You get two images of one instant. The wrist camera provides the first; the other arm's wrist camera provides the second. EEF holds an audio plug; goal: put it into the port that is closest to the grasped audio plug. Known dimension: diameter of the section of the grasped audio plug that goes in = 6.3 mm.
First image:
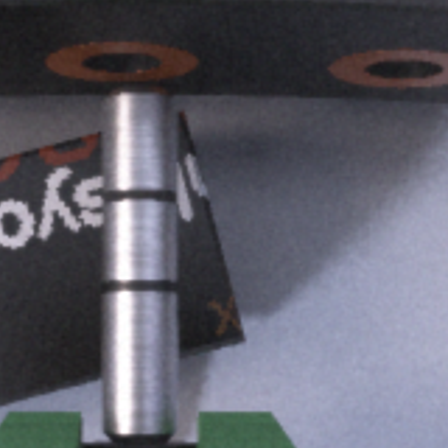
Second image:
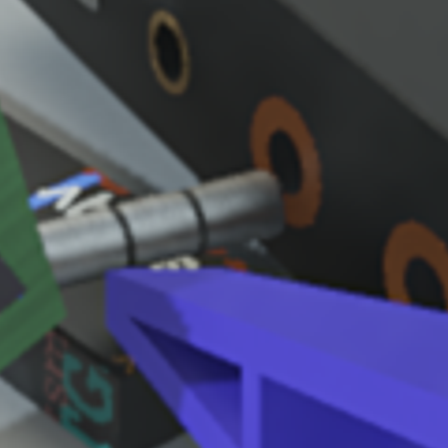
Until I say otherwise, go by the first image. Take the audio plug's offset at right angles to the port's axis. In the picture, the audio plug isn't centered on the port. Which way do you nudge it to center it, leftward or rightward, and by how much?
Leftward, 1.5 mm
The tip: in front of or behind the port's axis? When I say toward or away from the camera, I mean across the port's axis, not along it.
behind
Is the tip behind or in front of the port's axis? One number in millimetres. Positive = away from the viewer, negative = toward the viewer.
3.1
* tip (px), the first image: (140, 91)
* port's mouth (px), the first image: (121, 62)
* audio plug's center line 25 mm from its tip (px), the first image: (140, 383)
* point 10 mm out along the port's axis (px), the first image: (121, 180)
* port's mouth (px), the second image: (285, 162)
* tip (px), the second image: (276, 201)
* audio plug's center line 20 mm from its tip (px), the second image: (86, 247)
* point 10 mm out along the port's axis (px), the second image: (192, 184)
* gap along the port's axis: 1.7 mm
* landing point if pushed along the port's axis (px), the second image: (291, 197)
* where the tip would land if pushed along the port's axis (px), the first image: (140, 71)
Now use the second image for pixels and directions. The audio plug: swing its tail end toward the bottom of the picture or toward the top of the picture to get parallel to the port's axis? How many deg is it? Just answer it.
0 degrees
